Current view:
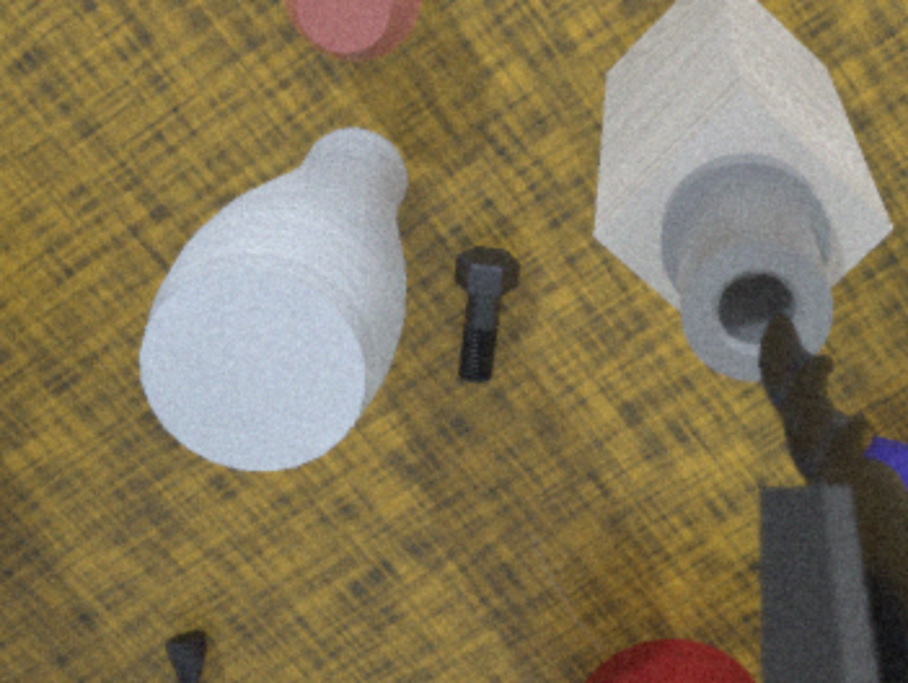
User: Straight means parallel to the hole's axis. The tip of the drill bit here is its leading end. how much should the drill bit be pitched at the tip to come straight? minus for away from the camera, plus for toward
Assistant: +9°
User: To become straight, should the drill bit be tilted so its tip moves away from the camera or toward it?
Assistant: It should be tilted so its tip moves toward the camera.
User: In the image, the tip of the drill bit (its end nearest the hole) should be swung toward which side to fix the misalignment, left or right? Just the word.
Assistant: right
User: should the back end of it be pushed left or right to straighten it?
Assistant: left
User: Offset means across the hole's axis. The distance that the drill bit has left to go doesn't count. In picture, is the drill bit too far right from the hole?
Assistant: Yes
